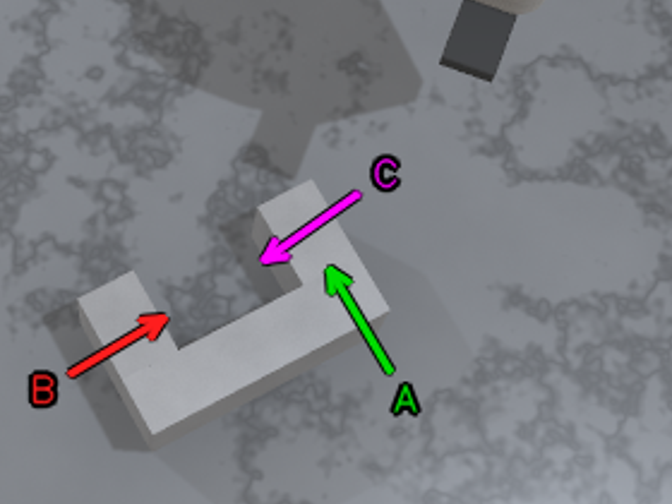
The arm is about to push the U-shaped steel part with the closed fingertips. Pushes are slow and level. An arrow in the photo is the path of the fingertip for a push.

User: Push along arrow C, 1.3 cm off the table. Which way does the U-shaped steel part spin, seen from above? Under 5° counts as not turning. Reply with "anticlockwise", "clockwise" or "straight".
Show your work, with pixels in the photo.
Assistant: The push goes from (356, 194) to (265, 259).
In the photo, it goes mostly left.
The center of mass is at (238, 329).
The push's line passes above the center of mass.
Pushing left, above the center of mass, turns it counterclockwise.
Answer: anticlockwise
